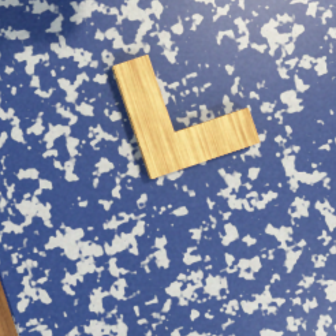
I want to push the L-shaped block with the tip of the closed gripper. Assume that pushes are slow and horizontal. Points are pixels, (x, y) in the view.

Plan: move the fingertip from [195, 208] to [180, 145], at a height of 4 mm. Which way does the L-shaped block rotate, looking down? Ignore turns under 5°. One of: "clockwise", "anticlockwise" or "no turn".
no turn
